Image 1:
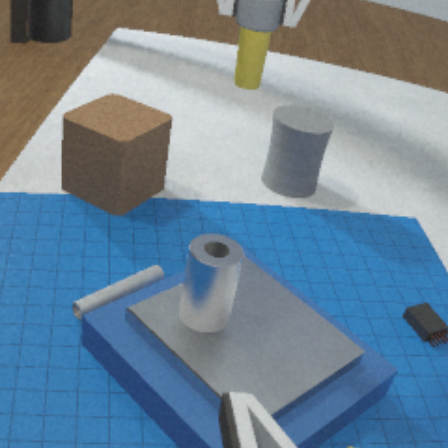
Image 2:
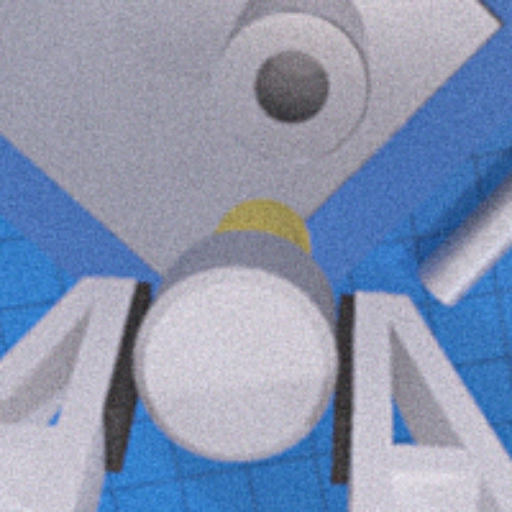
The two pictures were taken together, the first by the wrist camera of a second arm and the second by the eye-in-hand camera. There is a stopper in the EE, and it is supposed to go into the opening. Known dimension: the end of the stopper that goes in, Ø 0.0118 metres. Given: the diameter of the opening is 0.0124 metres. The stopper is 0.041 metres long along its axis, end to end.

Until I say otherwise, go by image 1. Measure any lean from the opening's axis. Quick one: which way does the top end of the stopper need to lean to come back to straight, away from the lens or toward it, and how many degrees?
Away from the lens, 4°
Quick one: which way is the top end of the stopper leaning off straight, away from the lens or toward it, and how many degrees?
Toward the lens, 4°
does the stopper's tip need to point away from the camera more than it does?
no
